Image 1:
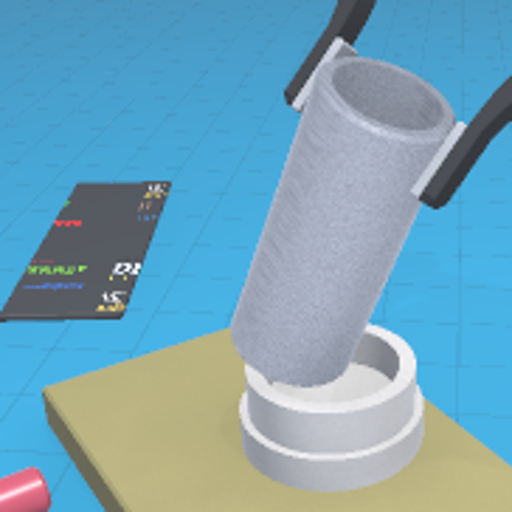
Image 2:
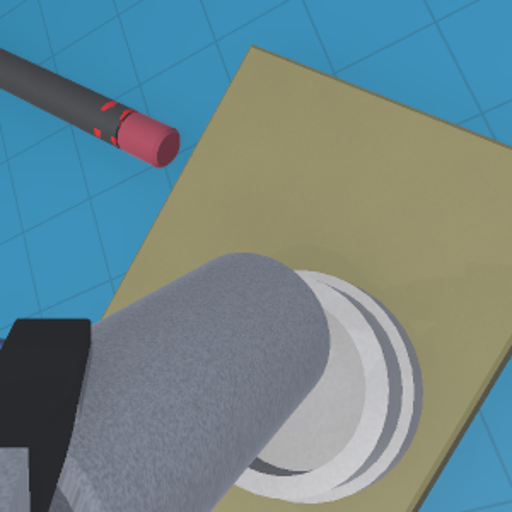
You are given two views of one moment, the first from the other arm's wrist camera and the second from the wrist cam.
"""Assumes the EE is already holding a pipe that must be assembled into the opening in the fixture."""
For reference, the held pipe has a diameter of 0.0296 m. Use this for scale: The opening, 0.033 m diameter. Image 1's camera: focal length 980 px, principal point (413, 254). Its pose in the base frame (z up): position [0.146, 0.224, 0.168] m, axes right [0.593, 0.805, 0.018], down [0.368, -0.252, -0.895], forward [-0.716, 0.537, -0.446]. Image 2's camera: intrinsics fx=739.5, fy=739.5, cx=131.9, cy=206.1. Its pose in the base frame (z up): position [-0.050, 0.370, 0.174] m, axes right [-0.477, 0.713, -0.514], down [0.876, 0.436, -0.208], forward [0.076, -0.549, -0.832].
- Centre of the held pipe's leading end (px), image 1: (291, 339)
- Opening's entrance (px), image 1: (331, 363)
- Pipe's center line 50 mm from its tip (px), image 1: (358, 171)
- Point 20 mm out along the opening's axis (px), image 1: (329, 289)
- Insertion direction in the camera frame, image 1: [-0.02, 0.90, 0.45]
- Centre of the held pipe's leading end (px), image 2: (250, 330)
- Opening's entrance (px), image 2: (275, 381)
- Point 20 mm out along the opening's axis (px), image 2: (231, 380)
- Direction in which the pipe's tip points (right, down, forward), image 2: [0.52, -0.17, 0.84]
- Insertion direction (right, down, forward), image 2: [0.51, 0.21, 0.83]
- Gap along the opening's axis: 5.7 mm
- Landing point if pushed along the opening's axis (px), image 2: (261, 332)
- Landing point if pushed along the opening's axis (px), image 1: (292, 360)
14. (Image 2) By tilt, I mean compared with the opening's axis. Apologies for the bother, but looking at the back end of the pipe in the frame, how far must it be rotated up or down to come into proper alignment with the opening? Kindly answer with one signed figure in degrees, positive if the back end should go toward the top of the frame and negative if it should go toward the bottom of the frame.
+22°
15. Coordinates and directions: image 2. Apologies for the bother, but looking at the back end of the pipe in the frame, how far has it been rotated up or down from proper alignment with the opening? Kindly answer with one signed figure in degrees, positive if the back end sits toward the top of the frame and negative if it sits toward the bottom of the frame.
-22°
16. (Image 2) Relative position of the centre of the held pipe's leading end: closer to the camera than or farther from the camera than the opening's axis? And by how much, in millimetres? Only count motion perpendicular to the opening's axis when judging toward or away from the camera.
Farther, 3.3 mm
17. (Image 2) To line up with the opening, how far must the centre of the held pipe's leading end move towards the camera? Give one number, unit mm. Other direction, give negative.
3.3
